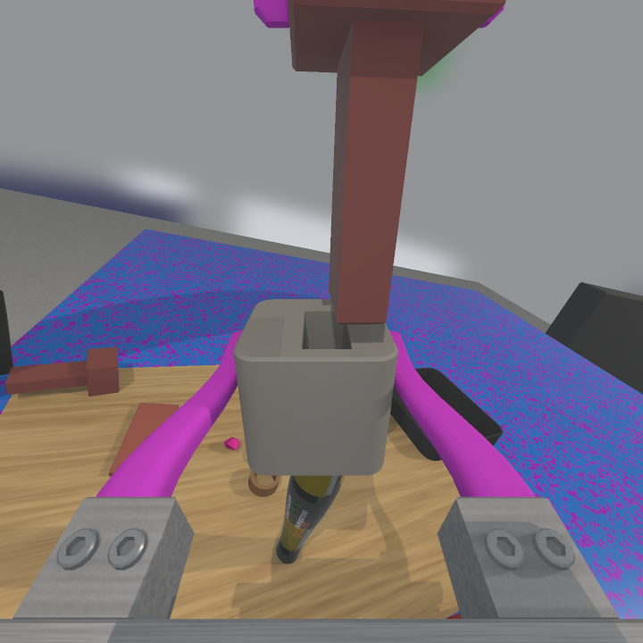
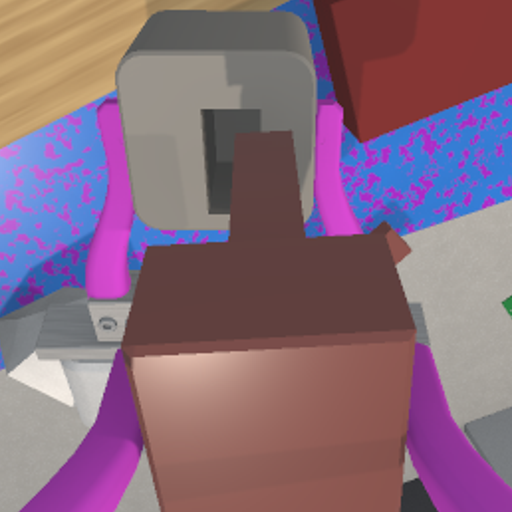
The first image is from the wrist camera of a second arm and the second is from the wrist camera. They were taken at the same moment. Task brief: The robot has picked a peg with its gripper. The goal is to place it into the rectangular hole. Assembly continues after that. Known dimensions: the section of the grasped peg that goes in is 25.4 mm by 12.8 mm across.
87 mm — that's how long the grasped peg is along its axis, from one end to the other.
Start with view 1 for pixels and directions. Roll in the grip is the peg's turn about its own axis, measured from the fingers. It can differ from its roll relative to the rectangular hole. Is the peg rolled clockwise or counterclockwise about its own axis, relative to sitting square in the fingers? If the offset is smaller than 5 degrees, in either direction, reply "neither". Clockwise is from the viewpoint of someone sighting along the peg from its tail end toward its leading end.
neither

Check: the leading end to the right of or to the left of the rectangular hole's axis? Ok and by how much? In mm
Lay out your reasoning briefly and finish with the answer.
Leading end at [353, 307], rectangular hole at [325, 327]
Gap along the axis ≈ 7.5 mm
Pushed straight in, it lands at [352, 330]
Its miss has a component of 27.0 px right
Scale that way ≈ 3.23 px/mm
Offset = 27.0 / 3.23 = 8.4 mm
Answer: 8.4 mm right

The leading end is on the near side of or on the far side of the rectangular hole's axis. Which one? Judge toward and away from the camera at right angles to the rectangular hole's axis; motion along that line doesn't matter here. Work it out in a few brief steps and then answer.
View 1: leading end at [353, 307], rectangular hole at [325, 327]
View 2: leading end at [266, 183], rectangular hole at [233, 164]
Let g be the gap along the axis, d the offset away from view 1's camera, and s the offset to the right in view 1
s ≈ 8.4 mm
In view 1 it looks 6.1 mm out along the axis: 0.9 g + 0.44 d - 0.02 s = 6.1
In view 2 it looks 3.2 mm out along the axis: 0.38 g - 0.92 d - 0.06 s = 3.2
Solving: g = 7.4 mm, d = -1.0 mm
Answer: near side

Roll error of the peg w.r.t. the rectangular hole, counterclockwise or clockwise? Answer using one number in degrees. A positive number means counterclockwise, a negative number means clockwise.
3

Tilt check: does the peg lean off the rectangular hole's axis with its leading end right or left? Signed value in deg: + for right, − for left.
-1
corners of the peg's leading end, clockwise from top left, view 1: [331, 294], [363, 294], [380, 324], [340, 324]
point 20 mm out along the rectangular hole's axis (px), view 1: [326, 264]
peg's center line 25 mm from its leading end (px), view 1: [360, 219]
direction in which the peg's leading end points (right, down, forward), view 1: [-0.02, 0.91, 0.42]
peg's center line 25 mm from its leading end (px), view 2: [268, 232]
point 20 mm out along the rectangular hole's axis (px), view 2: [229, 199]
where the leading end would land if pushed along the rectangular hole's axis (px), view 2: [267, 170]
